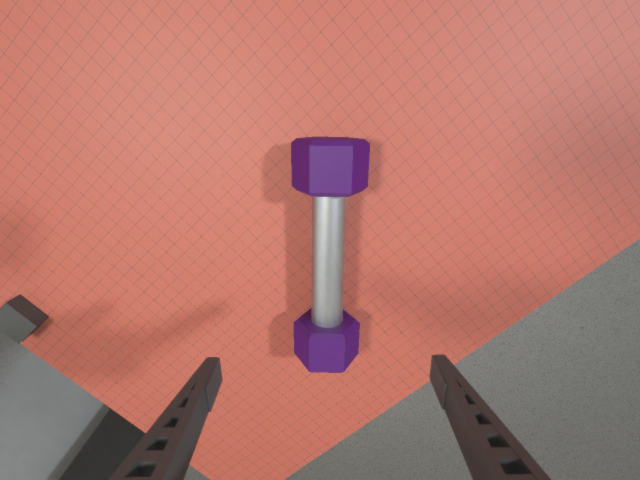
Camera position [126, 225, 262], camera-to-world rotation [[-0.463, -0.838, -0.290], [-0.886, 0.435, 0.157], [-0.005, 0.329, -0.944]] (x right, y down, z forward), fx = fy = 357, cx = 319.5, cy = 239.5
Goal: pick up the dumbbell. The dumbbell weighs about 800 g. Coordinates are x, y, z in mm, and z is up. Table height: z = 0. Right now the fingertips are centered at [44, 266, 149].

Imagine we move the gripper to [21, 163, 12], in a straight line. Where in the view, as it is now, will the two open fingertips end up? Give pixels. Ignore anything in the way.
[409, 210] and [521, 209]

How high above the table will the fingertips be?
12 mm

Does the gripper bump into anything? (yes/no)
no

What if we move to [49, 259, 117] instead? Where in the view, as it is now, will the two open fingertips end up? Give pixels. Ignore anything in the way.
[246, 309] and [420, 307]

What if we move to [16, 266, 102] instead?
[273, 349] and [425, 347]

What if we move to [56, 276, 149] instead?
[181, 357] and [393, 354]

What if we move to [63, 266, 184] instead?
[150, 403] and [441, 400]

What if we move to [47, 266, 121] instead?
[234, 323] and [410, 321]

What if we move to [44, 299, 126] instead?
[172, 362] and [346, 360]

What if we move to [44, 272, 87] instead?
[241, 297] and [386, 295]

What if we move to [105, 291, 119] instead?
[112, 240] and [299, 238]
